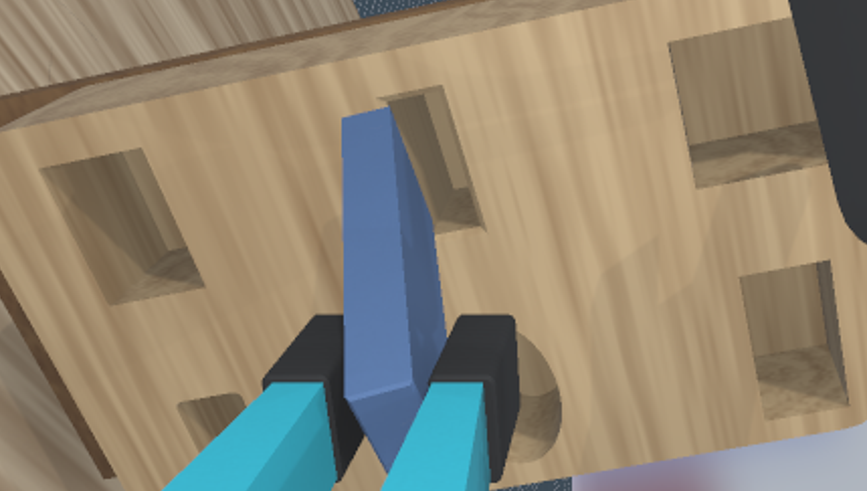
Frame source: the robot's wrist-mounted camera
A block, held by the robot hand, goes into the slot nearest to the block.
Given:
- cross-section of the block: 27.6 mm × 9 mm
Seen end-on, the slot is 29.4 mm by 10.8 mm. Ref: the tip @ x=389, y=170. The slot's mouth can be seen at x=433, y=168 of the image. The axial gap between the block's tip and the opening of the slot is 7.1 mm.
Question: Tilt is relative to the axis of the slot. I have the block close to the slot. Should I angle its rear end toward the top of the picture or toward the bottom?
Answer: Top

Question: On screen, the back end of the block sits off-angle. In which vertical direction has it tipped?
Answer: Down

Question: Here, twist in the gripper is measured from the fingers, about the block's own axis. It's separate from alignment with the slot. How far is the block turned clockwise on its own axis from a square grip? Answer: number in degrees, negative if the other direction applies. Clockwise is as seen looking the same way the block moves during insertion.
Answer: -7

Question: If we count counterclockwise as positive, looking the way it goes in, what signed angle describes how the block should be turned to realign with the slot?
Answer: 2°

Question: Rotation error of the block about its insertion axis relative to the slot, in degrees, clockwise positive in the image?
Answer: +2

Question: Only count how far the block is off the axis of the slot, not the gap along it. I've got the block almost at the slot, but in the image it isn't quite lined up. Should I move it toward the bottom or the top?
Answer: bottom

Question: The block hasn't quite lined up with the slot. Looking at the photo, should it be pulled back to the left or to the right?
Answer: It should be pulled back to the right.

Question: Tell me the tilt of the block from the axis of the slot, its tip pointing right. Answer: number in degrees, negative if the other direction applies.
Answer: -13

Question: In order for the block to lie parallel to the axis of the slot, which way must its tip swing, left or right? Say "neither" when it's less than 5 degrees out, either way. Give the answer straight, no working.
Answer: right

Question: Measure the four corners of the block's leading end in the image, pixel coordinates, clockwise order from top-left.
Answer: x=345, y=118, x=387, y=107, x=429, y=217, x=390, y=227

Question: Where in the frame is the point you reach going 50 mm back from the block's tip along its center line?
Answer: x=403, y=351

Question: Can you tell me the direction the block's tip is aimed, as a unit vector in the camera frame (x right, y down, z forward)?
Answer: [-0.24, -0.65, 0.72]

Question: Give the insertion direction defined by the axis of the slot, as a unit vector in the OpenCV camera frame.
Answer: [-0.02, -0.44, 0.90]

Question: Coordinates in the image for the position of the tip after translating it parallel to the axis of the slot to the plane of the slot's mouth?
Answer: x=397, y=158

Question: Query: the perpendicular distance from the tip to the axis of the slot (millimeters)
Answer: 7.3 mm
